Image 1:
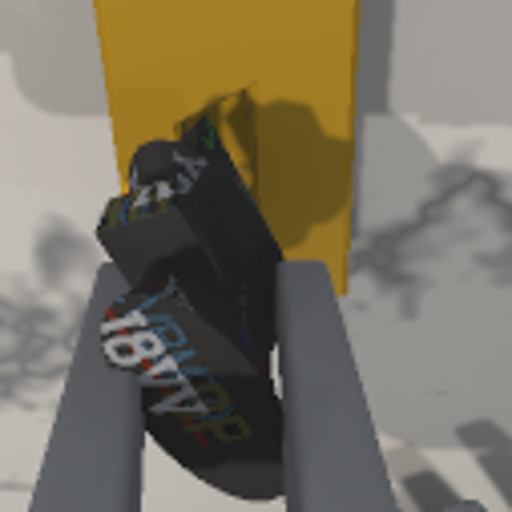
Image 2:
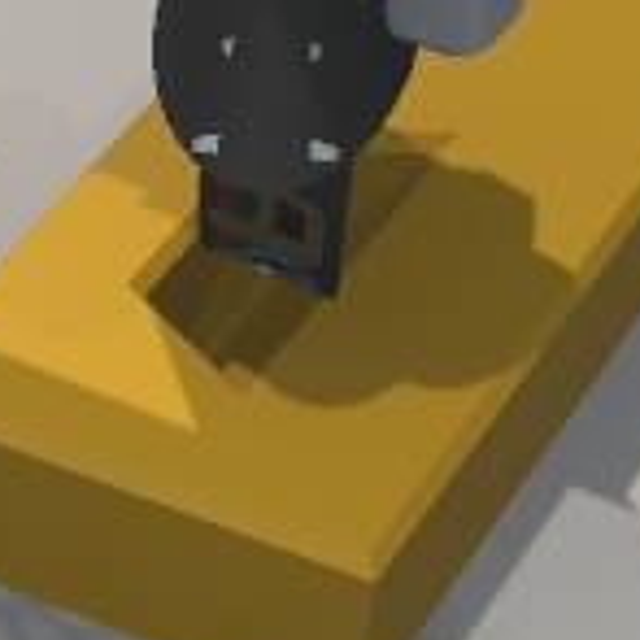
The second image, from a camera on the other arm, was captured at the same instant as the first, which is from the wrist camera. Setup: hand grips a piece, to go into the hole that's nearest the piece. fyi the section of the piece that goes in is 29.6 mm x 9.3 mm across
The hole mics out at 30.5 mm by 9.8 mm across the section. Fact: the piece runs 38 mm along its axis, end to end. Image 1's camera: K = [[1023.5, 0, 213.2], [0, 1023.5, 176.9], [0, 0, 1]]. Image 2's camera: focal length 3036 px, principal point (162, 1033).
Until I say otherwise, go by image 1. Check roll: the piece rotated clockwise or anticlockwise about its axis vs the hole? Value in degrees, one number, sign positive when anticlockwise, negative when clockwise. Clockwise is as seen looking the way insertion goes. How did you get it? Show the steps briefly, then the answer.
Across its leading end, its midline runs from (190, 203) to (246, 186)
Matched to the hole, that would run from (187, 195) to (248, 194)
So it's rolled about 21° anticlockwise
=> 21
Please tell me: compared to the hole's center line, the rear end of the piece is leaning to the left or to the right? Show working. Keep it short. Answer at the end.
Leading end at (218, 194)
30 mm back along its center line: (208, 356)
If it were straight, that would be at (219, 356)
The difference has a component of 11.4 px to the left
At about 8.19 px/mm, that's 11.4 / 8.19 = 1.4 mm
Its rear end leans asin(1.4 / 30) = 3° that way, so its leading end points to the right
=> left
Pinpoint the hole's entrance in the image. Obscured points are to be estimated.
(218, 177)
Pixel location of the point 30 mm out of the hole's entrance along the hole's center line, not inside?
(219, 331)
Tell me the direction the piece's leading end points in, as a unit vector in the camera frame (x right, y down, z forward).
[0.04, -0.64, 0.76]
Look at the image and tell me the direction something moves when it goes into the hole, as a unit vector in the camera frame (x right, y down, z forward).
[0.00, -0.64, 0.76]
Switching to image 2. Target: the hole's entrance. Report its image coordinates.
(276, 231)
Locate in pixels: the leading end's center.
(283, 171)
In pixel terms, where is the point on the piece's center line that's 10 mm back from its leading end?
(289, 33)
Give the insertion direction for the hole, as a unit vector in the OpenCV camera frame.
[-0.05, 0.65, 0.76]
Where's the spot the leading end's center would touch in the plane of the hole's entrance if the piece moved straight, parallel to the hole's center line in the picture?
(278, 228)
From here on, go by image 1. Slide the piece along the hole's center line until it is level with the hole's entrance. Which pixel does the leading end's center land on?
(218, 175)
